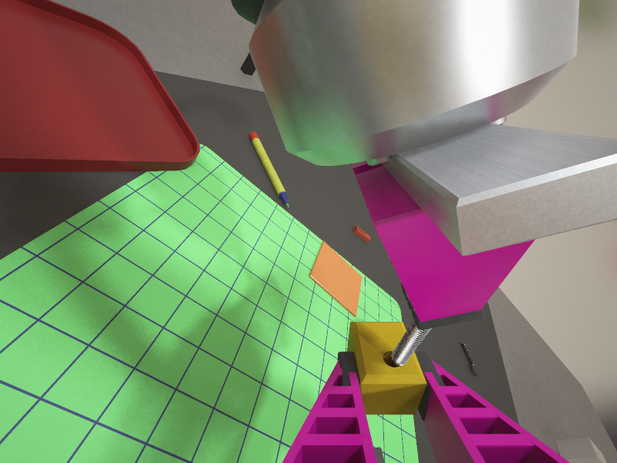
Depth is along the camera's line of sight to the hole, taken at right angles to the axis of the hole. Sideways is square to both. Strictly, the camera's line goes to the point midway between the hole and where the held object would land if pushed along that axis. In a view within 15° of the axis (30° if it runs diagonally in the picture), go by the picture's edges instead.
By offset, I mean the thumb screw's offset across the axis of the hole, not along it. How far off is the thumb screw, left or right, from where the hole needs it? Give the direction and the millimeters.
2.2 mm right
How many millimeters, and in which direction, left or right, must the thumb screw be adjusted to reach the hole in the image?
2.2 mm, left
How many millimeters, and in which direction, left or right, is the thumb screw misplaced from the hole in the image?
2.2 mm, right
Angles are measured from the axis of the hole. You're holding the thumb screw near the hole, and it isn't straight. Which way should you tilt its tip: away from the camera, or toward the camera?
toward
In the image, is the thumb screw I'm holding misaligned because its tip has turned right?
No
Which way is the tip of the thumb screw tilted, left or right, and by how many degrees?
Left, 11 degrees
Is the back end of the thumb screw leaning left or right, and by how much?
Right, 11°
